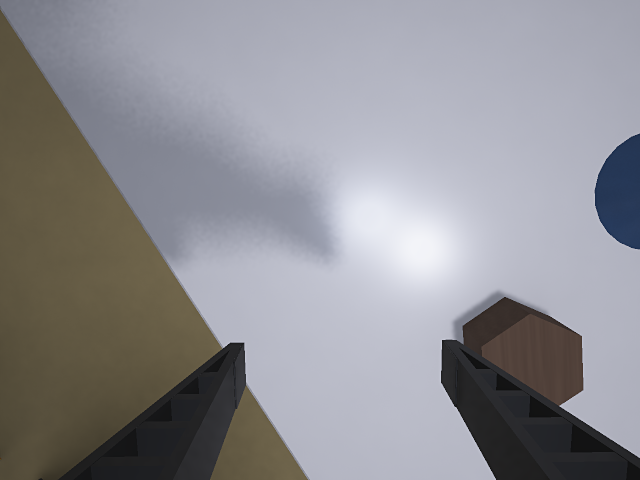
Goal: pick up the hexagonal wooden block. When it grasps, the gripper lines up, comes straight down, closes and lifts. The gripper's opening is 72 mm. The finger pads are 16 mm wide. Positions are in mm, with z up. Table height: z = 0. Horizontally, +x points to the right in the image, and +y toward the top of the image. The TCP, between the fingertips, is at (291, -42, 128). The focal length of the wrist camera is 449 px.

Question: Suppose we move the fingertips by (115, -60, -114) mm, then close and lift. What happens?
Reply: It's held firmly, and lifts cleanly.
